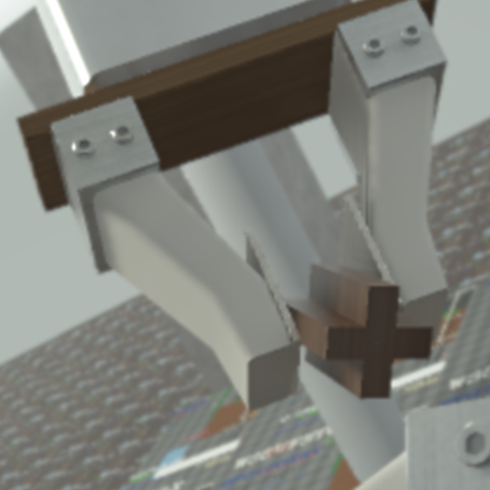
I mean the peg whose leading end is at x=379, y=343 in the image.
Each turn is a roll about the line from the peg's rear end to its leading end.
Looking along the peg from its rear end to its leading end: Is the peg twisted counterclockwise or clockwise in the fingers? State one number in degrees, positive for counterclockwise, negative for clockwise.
19.1
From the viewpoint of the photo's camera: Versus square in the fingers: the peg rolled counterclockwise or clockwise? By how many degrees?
clockwise, 19.1°
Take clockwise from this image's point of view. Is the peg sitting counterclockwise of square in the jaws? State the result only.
no
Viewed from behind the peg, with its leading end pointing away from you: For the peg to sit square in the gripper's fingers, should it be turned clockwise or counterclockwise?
clockwise
